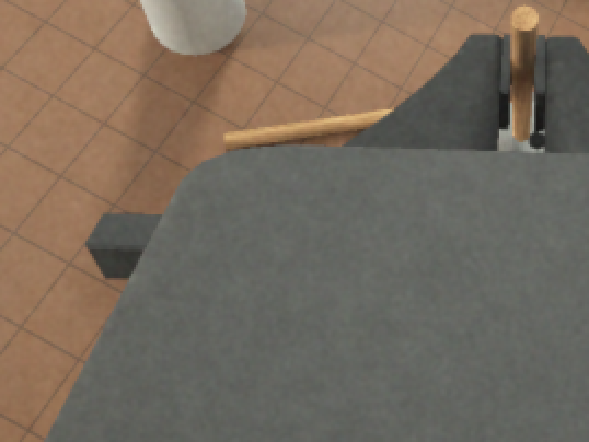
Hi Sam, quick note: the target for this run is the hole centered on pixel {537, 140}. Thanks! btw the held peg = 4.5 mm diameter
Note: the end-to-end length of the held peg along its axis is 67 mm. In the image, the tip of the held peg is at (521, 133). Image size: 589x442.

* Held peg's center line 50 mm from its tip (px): (523, 58)
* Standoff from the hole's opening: 5 mm
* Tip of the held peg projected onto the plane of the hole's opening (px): (517, 138)
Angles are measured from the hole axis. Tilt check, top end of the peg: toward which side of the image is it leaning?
Left
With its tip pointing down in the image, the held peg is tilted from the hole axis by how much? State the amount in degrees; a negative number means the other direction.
0.6
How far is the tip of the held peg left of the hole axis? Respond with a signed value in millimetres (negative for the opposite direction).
5
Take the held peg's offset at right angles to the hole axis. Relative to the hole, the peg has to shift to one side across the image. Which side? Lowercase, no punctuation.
right
